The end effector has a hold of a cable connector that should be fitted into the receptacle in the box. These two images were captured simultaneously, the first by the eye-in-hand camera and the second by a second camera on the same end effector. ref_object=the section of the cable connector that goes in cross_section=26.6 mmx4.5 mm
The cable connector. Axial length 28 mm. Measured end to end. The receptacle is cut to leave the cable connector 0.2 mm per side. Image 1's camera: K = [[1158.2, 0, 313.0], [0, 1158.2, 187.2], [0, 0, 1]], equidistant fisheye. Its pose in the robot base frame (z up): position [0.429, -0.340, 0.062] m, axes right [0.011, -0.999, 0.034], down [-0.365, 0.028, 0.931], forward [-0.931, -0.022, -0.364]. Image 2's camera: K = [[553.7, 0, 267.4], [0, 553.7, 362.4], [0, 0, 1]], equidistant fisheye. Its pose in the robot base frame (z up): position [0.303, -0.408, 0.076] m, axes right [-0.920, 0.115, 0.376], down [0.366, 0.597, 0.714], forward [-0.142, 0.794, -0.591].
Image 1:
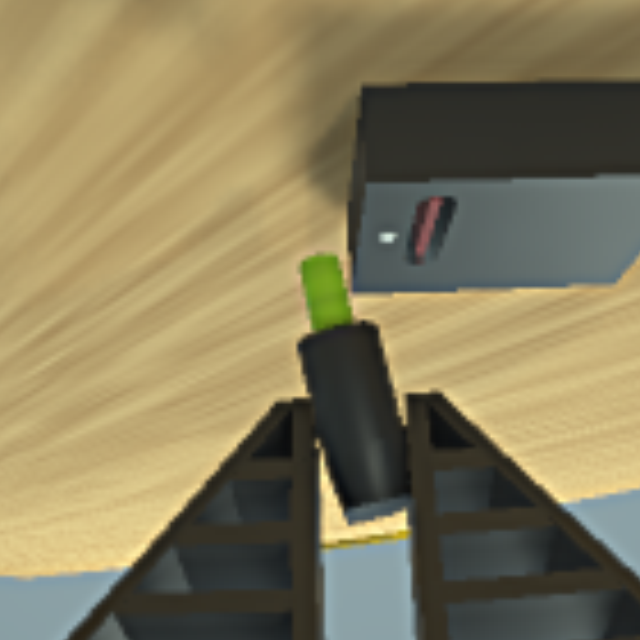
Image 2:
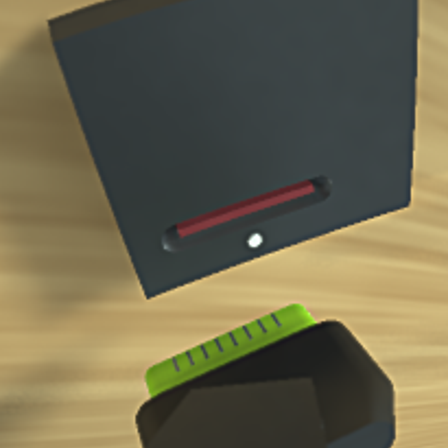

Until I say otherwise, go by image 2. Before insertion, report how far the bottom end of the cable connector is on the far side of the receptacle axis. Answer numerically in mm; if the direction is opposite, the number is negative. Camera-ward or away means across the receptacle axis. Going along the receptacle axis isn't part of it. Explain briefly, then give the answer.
Image 2: leading end at (225, 344), receptacle at (249, 212)
Image 1: leading end at (322, 286), receptacle at (428, 233)
Let g be the gap along the axis, d the offset away from image 2's camera, and s the offset to the right in image 2
s ≈ -12.6 mm
In image 2 it looks 14.4 mm out along the axis: 0.64 g + 0.77 d + 0.09 s = 14.4
In image 1 it looks 5.5 mm out along the axis: 0.95 g + 0.03 d + 0.32 s = 5.5
Solving: g = 9.6 mm, d = 12.2 mm
Answer: 12.2

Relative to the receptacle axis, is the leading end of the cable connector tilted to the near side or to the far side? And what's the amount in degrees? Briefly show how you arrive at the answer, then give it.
Leading end at (225, 344)
10 mm back along its center line: (247, 385)
If it were straight, that would be at (249, 394)
The difference has a component of 7.8 px to the near side
At about 4.13 px/mm, that's 7.8 / 4.13 = 1.9 mm
Its back end leans asin(1.9 / 10) = 11° that way, so its leading end points to the far side
Answer: far side, 11 deg

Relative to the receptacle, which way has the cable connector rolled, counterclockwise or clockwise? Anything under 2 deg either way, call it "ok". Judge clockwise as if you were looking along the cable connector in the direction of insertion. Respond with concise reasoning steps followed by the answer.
Across its leading end, its midline runs from (147, 380) to (303, 310)
Matched to the receptacle, that would run from (145, 376) to (304, 314)
So it's rolled about 3° counterclockwise
Answer: counterclockwise

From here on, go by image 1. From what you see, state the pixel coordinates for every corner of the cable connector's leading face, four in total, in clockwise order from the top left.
(297, 259), (337, 249), (342, 309), (309, 317)

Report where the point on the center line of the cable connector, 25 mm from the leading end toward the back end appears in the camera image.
(371, 488)

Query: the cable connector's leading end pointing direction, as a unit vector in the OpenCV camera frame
[-0.23, -0.91, 0.35]

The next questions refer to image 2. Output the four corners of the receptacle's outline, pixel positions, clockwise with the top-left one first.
(159, 230), (330, 172), (331, 199), (168, 255)

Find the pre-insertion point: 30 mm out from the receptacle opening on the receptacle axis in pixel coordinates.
(345, 358)

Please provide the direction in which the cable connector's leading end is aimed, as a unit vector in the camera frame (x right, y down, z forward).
[-0.35, -0.59, 0.73]

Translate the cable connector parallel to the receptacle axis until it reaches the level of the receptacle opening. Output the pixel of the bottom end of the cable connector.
(206, 303)

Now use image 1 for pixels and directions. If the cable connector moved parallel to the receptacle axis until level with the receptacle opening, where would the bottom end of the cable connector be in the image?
(319, 210)

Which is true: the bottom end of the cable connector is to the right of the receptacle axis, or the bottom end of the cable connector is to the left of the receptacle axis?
left

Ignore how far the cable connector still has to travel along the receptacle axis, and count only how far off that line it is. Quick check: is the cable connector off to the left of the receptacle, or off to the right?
It's off to the left.
